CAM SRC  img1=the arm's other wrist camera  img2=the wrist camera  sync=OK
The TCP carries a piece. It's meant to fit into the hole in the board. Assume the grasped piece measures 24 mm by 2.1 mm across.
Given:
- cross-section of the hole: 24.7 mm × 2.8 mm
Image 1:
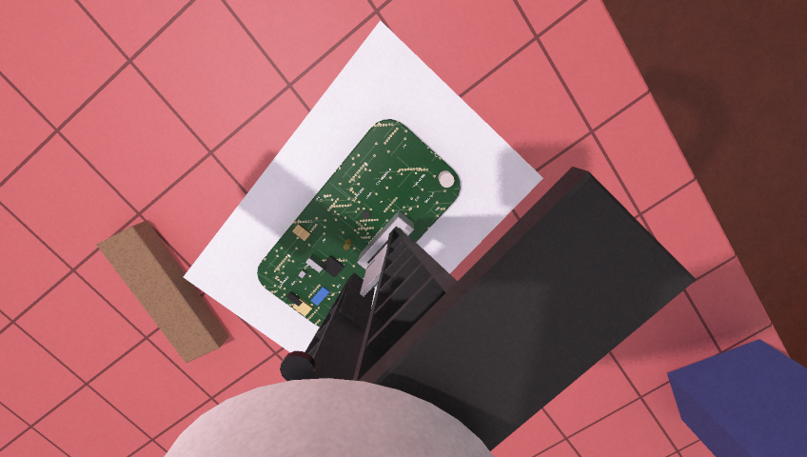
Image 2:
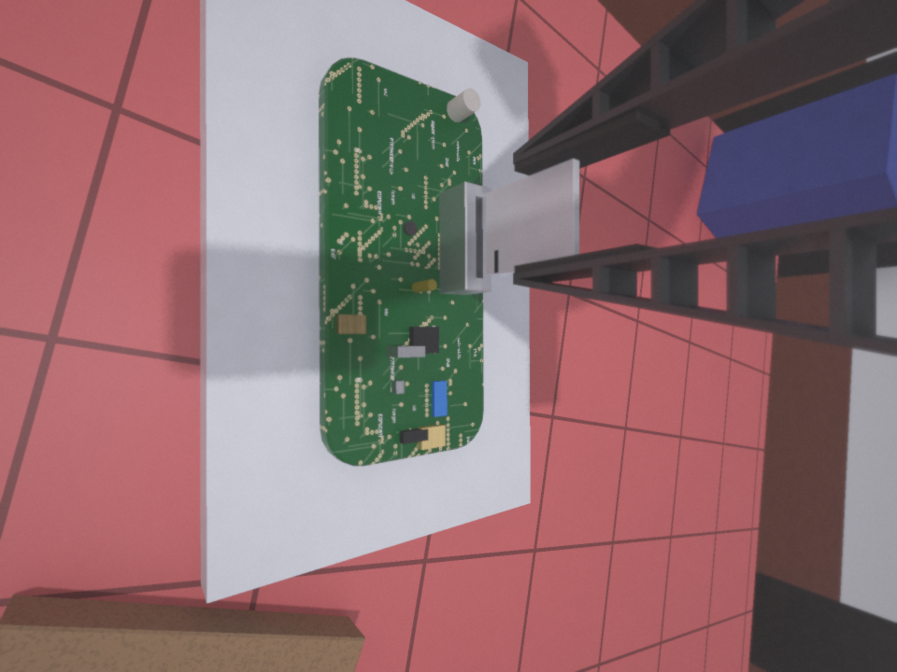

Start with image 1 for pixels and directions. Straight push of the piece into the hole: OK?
Yes. It's lined up and straight, so push it straight in.

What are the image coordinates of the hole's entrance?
(385, 246)

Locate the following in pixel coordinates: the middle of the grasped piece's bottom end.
(384, 249)

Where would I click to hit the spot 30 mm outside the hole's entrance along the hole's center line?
(381, 269)

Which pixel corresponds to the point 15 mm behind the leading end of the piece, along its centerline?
(382, 260)

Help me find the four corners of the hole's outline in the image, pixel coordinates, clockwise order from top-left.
(399, 227), (403, 230), (371, 265), (367, 262)

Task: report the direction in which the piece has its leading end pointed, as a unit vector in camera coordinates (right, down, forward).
[0.00, -0.29, 0.96]

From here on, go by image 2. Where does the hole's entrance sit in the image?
(479, 237)

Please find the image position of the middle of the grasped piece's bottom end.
(488, 234)

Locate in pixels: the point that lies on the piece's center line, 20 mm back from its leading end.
(539, 220)

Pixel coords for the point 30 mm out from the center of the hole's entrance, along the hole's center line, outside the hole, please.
(556, 214)

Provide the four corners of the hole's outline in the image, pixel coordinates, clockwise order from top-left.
(475, 196), (482, 197), (483, 278), (476, 277)

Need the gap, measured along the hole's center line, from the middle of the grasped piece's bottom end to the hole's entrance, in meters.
0.004

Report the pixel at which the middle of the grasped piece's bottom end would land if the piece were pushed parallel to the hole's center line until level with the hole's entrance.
(479, 237)

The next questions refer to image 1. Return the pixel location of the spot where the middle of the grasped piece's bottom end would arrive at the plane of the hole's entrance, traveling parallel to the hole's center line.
(385, 246)
